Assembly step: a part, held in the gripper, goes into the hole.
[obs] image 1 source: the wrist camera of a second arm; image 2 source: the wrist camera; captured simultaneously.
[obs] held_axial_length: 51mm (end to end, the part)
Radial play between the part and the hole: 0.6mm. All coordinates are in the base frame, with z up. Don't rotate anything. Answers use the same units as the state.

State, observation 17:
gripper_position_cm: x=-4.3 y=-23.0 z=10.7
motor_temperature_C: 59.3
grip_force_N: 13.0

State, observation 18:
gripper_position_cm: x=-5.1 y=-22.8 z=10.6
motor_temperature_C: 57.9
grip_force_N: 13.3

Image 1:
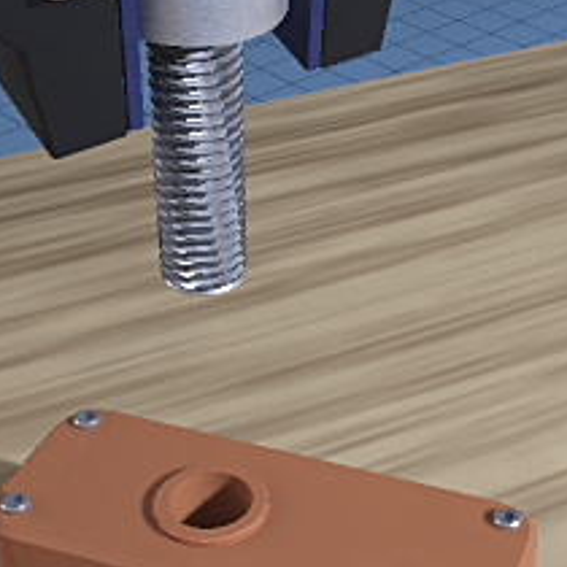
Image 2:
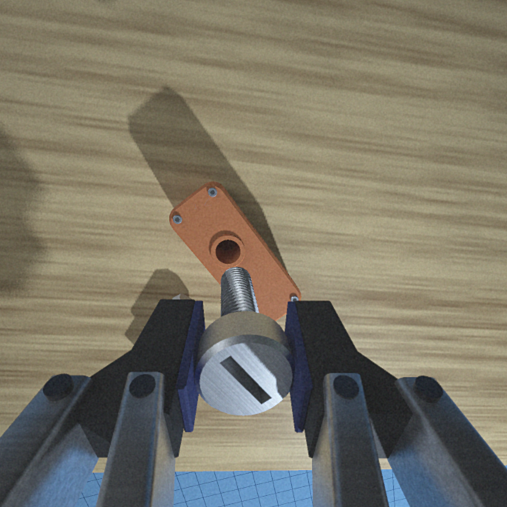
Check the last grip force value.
13.3 N
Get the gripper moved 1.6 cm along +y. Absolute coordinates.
x=-5.1 y=-21.2 z=10.6
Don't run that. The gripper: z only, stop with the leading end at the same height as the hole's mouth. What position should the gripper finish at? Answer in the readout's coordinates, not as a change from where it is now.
x=-5.1 y=-22.8 z=6.4
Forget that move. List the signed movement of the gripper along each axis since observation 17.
x=-0.8 y=0.2 z=-0.1
